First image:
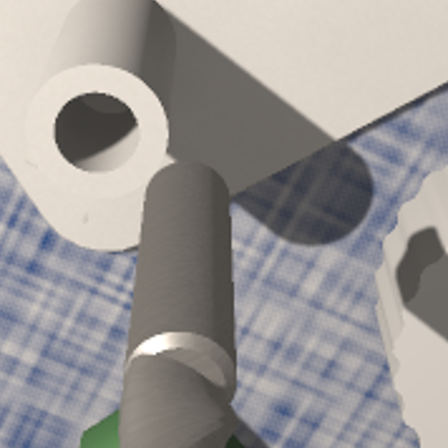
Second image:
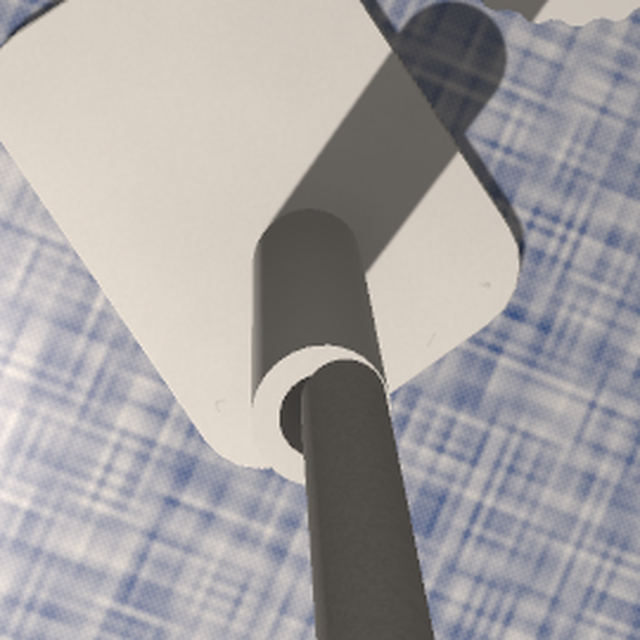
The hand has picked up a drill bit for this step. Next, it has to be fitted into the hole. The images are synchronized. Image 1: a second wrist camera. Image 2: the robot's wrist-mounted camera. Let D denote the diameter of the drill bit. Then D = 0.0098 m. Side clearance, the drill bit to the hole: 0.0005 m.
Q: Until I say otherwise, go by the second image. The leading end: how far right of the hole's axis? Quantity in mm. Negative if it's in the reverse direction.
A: +2.8
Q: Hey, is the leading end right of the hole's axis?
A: Yes
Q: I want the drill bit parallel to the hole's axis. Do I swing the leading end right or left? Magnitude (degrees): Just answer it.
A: 0 degrees
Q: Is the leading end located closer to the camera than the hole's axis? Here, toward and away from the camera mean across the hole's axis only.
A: Yes
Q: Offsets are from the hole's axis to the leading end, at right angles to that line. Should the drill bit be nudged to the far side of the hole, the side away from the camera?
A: Yes
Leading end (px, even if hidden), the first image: [187, 197]
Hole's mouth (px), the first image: [96, 133]
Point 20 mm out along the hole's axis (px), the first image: [81, 196]
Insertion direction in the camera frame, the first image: [0.03, -0.40, 0.91]
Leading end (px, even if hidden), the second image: [342, 396]
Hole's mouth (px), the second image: [321, 415]
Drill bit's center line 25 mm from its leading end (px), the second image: [365, 569]
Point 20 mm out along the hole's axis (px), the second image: [332, 533]
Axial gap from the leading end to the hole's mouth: 15.0 mm
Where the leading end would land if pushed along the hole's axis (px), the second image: [333, 323]
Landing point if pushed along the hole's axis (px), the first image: [189, 149]
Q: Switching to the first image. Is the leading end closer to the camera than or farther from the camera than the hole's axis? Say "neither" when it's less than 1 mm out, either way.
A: neither
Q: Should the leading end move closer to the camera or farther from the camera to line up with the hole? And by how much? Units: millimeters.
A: Closer, 0.3 mm
